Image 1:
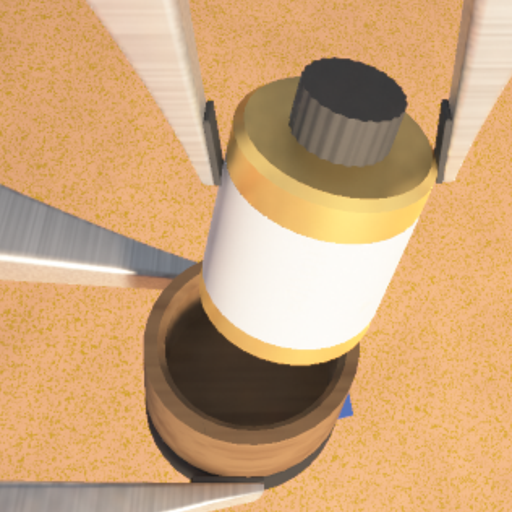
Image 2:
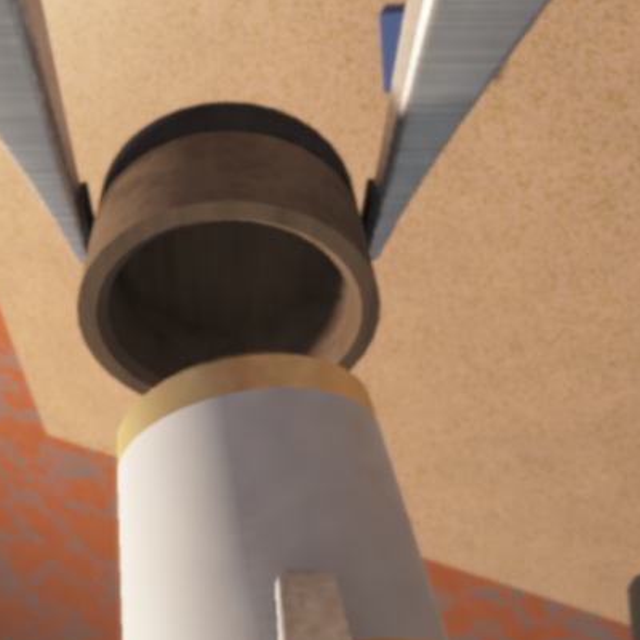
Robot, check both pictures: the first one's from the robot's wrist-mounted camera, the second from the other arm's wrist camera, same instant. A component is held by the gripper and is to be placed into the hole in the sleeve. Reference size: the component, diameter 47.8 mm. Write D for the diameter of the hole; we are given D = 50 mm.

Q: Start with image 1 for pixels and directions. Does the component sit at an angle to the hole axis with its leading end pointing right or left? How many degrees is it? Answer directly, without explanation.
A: Left, 4.1 degrees
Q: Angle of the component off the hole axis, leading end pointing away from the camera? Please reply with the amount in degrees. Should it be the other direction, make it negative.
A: -8.3
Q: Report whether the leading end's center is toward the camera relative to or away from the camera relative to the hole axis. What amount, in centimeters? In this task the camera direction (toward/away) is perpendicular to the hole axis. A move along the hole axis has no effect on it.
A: Away, 0.39 cm
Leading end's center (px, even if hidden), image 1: (286, 293)
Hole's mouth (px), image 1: (254, 337)
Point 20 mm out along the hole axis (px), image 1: (261, 300)
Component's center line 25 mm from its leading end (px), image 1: (308, 229)
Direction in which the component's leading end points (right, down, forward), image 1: [-0.28, 0.75, 0.59]
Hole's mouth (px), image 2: (229, 322)
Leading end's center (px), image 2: (244, 421)
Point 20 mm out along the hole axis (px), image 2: (230, 402)
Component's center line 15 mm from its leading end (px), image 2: (257, 496)
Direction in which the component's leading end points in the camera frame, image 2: [-0.15, -0.71, 0.68]
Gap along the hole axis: 1.91 cm
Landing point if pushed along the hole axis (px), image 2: (242, 345)
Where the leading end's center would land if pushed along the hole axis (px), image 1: (278, 329)
